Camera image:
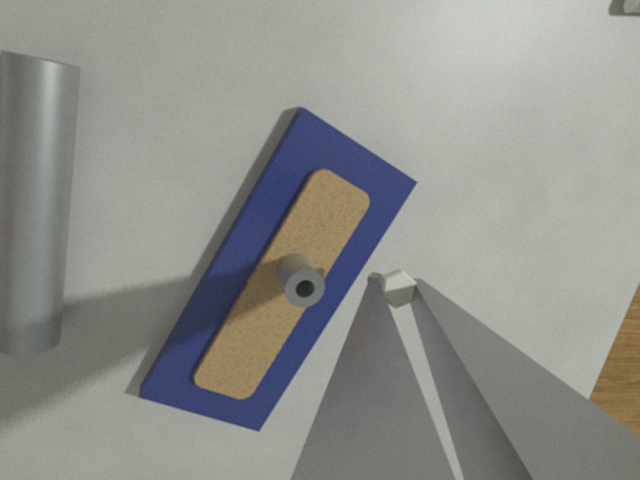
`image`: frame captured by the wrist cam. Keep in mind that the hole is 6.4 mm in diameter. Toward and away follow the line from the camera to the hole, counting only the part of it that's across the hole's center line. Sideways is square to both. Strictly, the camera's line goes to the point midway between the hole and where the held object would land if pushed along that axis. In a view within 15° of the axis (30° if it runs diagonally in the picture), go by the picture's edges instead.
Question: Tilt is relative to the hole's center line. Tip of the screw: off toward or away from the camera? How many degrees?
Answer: Away, 20.0°

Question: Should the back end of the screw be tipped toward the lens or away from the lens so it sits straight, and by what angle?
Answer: Away from the lens, 20.0°

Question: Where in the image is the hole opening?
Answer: [305, 288]

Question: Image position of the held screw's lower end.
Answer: [375, 280]

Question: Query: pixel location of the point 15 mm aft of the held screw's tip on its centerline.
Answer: [388, 285]

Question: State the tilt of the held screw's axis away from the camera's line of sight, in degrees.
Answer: 16.3°

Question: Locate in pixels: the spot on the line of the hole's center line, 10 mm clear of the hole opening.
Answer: [313, 303]

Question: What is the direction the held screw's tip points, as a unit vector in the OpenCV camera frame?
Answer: [-0.14, -0.01, 0.99]

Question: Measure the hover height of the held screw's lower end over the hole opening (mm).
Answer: 3.2 mm

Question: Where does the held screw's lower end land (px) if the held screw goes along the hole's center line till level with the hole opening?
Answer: [371, 276]

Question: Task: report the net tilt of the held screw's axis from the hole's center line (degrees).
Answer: 20.5°
